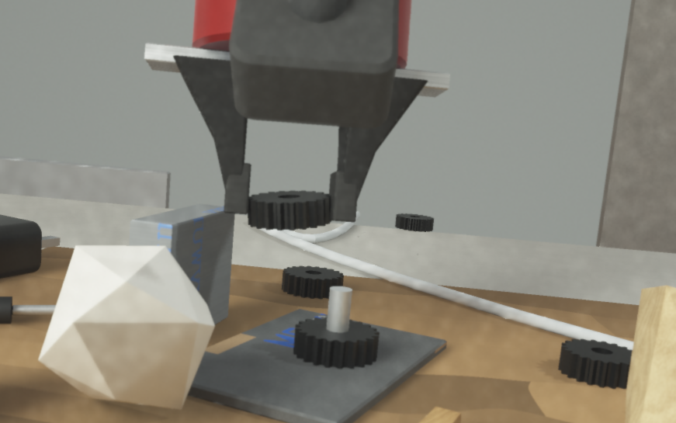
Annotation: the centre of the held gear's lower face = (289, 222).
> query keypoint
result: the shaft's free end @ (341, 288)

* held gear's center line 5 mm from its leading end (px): (289, 208)
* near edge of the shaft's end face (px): (341, 291)
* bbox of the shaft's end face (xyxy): [330, 286, 352, 291]
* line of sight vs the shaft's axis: 76.6 degrees
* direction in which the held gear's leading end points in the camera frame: [0.02, 0.98, 0.20]
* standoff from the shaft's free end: 20.0 mm

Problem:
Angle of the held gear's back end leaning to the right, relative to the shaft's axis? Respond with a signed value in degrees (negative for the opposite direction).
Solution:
-6.3

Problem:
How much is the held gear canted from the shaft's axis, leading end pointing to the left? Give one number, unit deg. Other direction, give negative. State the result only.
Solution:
-6.3

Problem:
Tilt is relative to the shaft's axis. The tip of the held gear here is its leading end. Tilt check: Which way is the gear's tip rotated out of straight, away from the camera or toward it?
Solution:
The tip is rotated 1.9° away from the camera.

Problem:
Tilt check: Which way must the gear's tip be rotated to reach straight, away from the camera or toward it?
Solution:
The tip must be rotated 1.9° toward the camera.

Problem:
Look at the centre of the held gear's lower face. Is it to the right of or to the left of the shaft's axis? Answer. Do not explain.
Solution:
left

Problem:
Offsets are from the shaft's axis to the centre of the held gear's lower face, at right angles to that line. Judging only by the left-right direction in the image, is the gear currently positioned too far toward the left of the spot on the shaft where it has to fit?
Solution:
Yes

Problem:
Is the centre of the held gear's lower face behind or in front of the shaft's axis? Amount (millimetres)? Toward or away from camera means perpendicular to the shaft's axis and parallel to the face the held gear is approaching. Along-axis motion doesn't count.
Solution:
11.7 mm behind
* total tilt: 6.6 degrees
